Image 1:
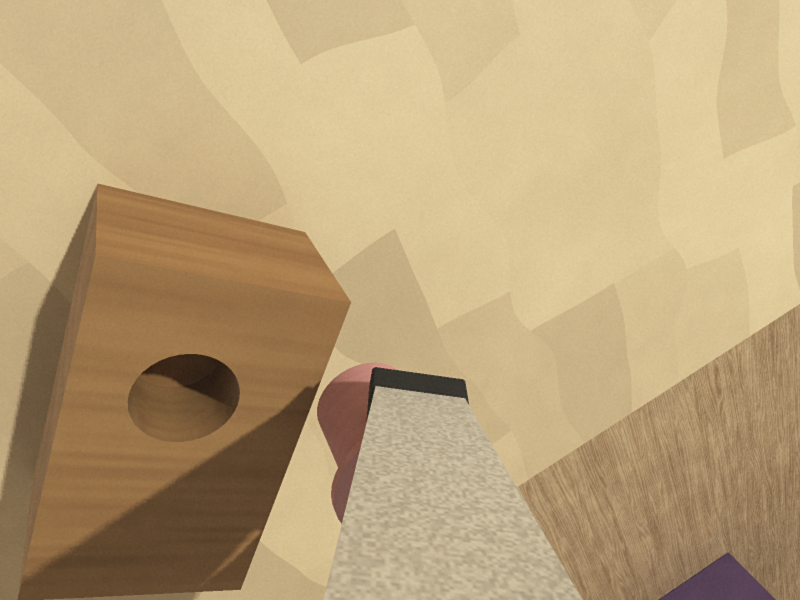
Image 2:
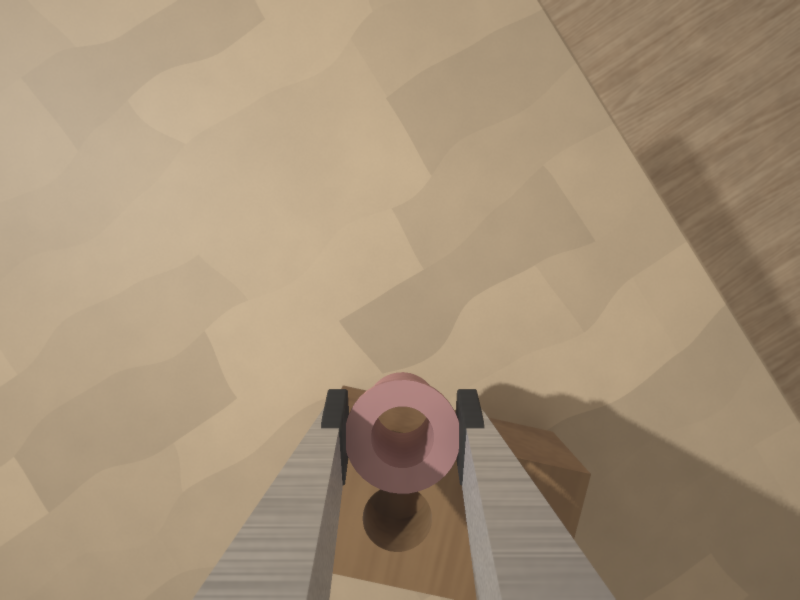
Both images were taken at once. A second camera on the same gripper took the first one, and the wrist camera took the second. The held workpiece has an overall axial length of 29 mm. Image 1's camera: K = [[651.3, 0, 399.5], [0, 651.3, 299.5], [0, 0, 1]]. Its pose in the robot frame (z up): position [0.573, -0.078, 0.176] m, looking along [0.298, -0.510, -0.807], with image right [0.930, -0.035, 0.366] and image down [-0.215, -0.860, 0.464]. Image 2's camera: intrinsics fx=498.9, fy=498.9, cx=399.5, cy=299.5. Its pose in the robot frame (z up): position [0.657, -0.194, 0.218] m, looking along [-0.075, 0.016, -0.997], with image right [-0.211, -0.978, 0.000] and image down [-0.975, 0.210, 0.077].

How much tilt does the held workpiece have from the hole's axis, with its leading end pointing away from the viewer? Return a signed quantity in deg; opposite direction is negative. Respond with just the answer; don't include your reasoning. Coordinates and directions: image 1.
0

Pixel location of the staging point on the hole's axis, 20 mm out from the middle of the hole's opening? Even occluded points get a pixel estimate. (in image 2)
[397, 550]

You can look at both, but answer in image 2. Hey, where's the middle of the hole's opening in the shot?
[397, 518]

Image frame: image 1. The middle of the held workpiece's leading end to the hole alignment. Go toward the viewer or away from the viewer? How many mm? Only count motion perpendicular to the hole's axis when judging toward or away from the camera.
16 mm toward

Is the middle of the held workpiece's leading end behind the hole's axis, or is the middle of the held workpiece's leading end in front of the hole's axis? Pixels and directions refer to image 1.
behind

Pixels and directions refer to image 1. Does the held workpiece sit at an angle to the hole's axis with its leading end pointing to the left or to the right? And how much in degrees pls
0°

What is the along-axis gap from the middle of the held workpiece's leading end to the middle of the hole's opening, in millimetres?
6

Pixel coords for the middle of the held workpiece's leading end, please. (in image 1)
[363, 403]

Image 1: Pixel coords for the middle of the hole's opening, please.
[185, 399]

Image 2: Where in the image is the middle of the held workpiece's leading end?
[402, 407]

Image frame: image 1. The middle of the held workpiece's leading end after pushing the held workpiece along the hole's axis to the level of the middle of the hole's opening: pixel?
[356, 390]

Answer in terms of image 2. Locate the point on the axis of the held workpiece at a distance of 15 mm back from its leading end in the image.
[402, 421]

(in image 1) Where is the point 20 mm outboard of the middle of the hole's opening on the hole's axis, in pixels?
[195, 455]

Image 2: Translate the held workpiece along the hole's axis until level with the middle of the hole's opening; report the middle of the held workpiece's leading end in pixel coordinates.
[402, 402]

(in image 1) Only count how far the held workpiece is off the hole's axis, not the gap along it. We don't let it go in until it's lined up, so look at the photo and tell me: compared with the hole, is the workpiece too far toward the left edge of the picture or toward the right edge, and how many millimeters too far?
Toward the right edge, 40 mm

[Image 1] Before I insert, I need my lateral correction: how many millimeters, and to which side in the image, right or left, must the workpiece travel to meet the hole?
40 mm, left

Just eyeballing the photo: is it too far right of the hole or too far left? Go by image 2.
It's too far right.

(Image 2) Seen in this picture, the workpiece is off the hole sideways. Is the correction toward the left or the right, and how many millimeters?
Toward the left, 2 mm
